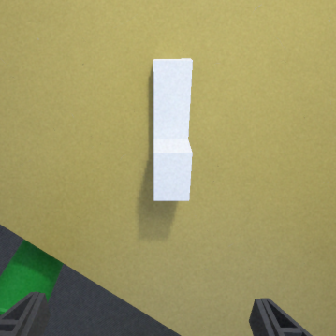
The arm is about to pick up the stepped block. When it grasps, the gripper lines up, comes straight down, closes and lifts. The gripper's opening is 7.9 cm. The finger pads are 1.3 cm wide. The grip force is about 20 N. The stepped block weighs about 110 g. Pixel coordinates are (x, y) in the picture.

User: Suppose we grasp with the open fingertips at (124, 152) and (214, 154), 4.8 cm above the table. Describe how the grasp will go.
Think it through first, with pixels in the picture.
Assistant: Way in: clear.
The fingers overlap it by 0.6 cm from their tips.
Width at the pads: 3.3 cm
Once gripped, the pads press on it head-on.
Weight: about 110 g
Center of mass: (171, 146), 0.2 cm horizontally from the middle of where it's gripped
The pads can hold that.
Answer: It's held firmly, and lifts cleanly.
